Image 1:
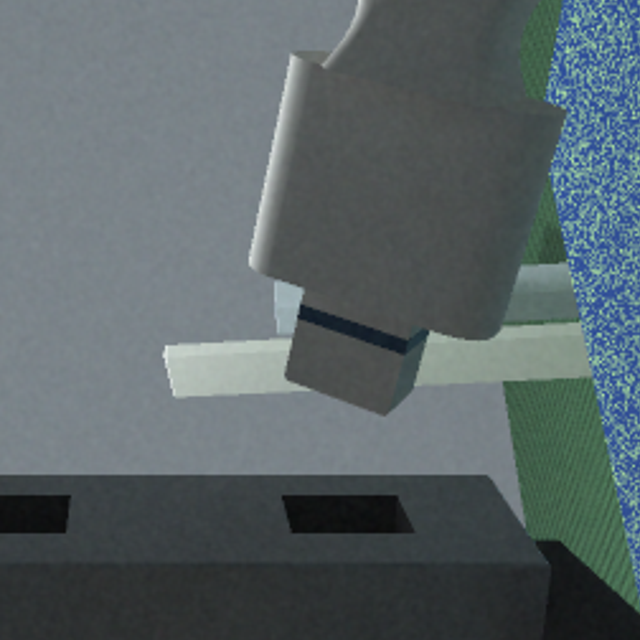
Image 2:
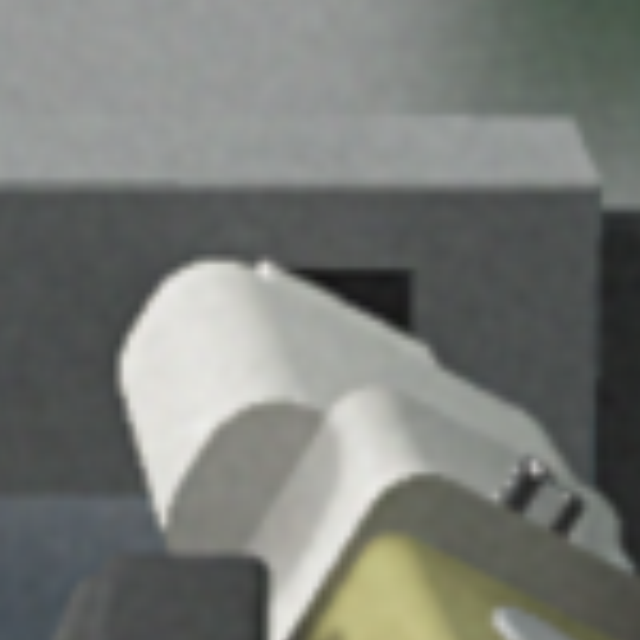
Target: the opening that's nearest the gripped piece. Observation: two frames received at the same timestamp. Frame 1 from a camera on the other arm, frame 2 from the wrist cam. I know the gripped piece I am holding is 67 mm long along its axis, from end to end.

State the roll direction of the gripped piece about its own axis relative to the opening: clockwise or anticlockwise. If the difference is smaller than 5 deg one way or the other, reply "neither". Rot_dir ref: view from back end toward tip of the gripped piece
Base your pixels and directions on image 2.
clockwise
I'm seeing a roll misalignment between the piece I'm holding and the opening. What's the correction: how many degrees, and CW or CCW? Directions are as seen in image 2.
30.6° CCW
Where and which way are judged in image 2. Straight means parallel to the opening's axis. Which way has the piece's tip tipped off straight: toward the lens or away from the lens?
Toward the lens, by 4.4°.
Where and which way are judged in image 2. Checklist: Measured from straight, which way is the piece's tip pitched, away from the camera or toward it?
The tip is pitched 4.4° toward the camera.
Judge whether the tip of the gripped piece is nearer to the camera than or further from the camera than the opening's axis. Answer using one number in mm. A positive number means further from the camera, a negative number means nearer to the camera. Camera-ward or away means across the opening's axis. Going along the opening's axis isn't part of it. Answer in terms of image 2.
-2.9
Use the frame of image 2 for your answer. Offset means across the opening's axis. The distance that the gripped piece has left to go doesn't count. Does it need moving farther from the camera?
Yes.
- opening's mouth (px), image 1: x=346, y=513
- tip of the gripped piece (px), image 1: x=347, y=388
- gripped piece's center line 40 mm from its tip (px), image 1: x=429, y=64
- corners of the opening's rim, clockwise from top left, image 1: x=281, y=495, x=397, y=495, x=415, y=533, x=291, y=533
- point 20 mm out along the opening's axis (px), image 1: x=356, y=364
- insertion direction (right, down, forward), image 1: [0.00, 0.94, 0.33]
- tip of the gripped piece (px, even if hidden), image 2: x=311, y=356
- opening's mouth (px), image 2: x=314, y=336
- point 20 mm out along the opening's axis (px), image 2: x=315, y=412
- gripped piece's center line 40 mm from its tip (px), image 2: x=422, y=591
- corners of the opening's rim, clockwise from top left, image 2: x=214, y=268, x=414, y=268, x=412, y=403, x=214, y=402
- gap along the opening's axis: 15.9 mm
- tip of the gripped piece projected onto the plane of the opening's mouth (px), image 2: x=310, y=299
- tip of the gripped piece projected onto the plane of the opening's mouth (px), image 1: x=340, y=503
